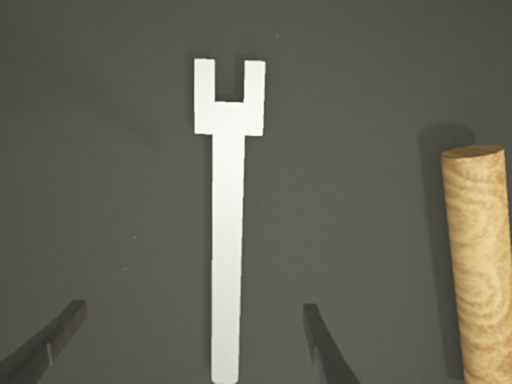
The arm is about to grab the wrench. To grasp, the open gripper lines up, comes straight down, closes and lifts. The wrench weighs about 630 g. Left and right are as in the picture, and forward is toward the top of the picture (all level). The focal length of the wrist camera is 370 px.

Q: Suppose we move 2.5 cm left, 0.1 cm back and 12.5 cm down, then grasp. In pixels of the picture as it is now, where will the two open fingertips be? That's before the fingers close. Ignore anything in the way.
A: (125, 221) and (248, 224)

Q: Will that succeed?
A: Yes

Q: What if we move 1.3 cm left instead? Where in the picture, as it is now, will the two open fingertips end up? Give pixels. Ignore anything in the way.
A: (56, 309) and (272, 312)

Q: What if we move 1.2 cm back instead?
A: (90, 332) and (301, 335)

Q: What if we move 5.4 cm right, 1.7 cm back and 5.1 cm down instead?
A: (221, 286) and (382, 289)

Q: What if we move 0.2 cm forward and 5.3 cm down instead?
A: (127, 255) and (290, 258)
